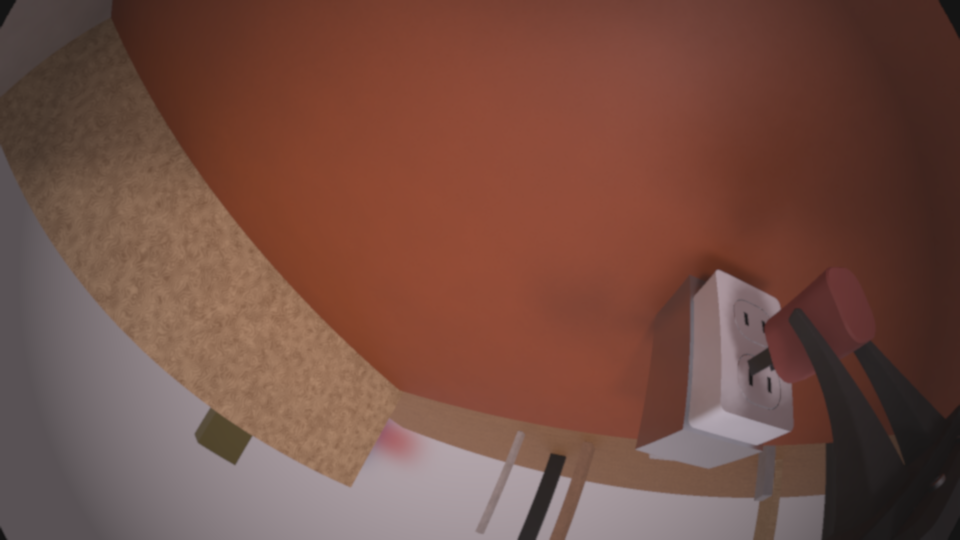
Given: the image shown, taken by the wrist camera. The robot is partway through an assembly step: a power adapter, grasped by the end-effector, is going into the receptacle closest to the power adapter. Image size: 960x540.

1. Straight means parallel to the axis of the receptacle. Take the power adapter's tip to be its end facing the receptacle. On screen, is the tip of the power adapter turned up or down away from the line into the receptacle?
up
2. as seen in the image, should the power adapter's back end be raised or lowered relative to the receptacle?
it should be raised.
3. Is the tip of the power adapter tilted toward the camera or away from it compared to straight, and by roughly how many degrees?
Away from the camera, 6°
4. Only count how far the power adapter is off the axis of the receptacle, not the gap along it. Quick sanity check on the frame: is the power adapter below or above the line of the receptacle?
Above
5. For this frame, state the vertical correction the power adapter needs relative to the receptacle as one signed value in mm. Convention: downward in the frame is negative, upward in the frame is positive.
-6 mm
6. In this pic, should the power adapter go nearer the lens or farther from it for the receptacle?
Farther
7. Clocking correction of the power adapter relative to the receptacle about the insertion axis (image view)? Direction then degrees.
CW 23 deg
